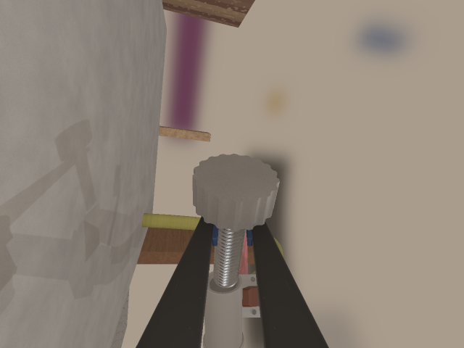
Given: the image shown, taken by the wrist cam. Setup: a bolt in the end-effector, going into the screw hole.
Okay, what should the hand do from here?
Swing the bolt's rear end 4° left and 21° farther from the camera, pivoting on its tip. Shift the bolt 2 mm left and 2 mm farther from the camera. Then guide it straight in.
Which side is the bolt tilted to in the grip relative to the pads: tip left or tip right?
Left
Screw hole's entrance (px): (223, 280)
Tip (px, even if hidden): (225, 276)
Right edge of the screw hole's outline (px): (236, 280)
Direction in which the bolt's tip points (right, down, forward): [-0.08, 0.84, 0.54]
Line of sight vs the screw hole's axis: 53°
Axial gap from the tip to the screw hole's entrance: 4 mm
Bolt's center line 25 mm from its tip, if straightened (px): (225, 239)
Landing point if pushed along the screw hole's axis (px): (225, 282)
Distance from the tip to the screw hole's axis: 3 mm
